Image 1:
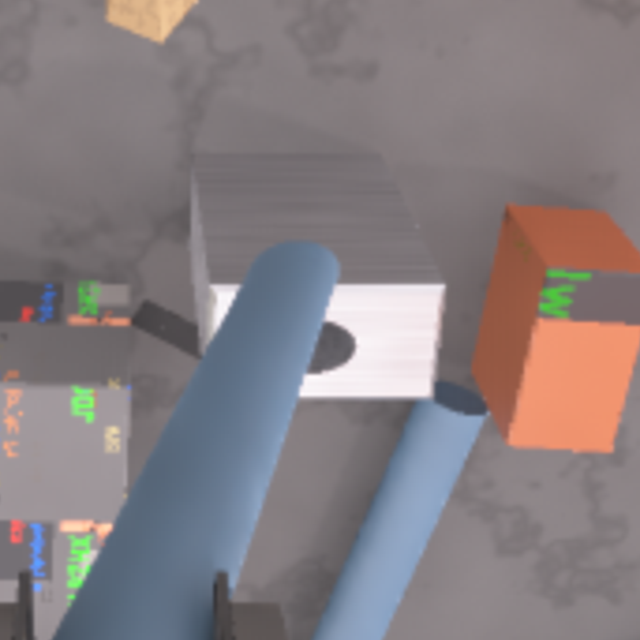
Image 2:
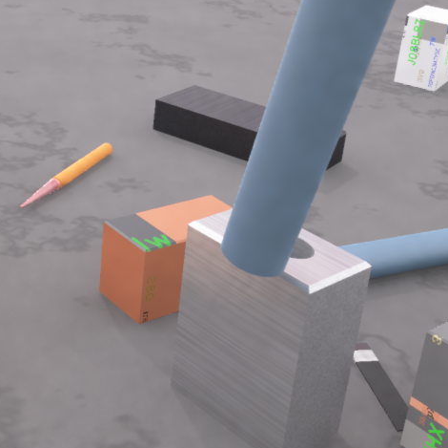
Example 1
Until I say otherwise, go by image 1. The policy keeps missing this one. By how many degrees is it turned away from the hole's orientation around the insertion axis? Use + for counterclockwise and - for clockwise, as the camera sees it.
26.4°
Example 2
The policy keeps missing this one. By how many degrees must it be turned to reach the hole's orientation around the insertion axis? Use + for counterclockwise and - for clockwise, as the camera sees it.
-26.4°
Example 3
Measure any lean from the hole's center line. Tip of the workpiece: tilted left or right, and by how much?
Right by 15.4°
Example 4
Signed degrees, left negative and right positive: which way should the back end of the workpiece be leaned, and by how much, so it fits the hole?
+15.4°
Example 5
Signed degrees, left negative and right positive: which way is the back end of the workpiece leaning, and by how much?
-15.4°
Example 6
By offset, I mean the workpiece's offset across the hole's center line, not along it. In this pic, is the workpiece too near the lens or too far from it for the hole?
Too near
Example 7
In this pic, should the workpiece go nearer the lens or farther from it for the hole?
Farther
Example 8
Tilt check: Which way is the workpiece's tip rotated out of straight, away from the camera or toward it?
The tip is rotated 13.6° away from the camera.
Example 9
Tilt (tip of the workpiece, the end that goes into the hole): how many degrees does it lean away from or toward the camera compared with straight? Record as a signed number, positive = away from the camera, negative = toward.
13.6°
